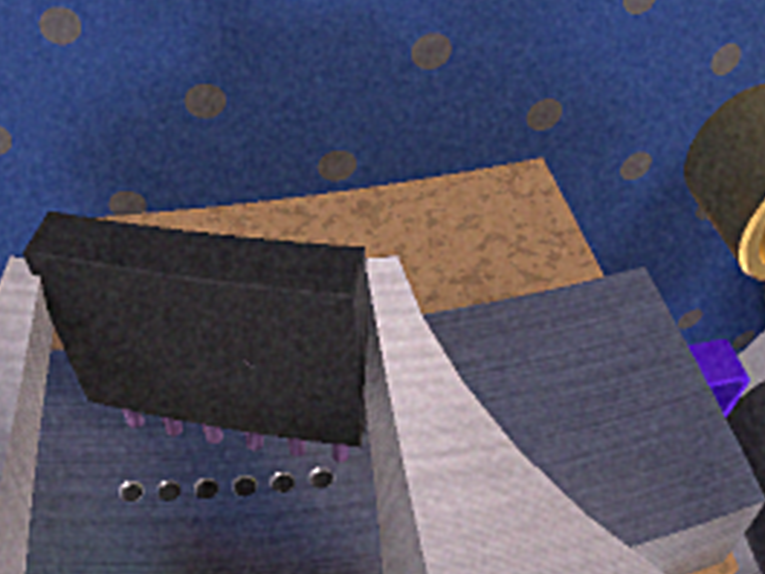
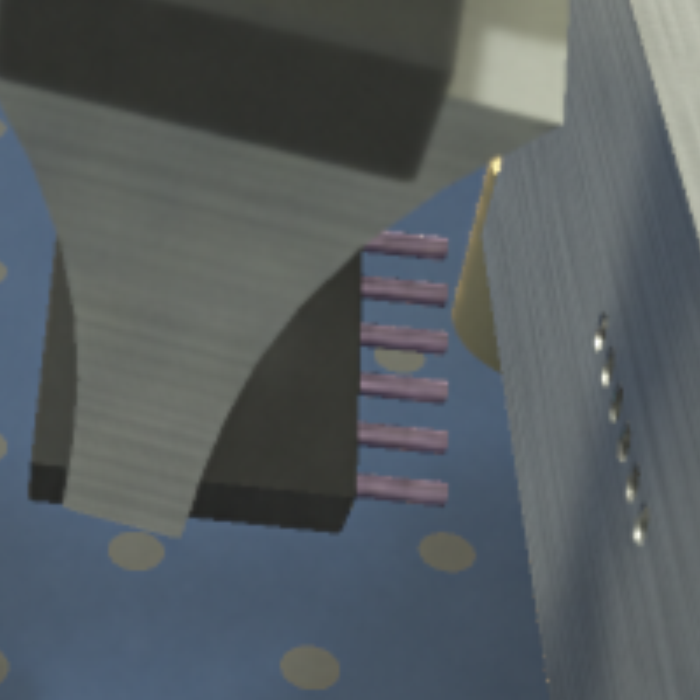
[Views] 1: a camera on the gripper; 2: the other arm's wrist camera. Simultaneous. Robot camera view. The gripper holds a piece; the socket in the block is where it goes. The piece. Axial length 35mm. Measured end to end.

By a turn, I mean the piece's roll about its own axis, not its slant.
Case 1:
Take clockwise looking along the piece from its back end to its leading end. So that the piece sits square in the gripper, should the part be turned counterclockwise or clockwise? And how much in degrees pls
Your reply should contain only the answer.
Counterclockwise, 17 degrees
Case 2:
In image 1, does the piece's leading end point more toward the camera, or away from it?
Away
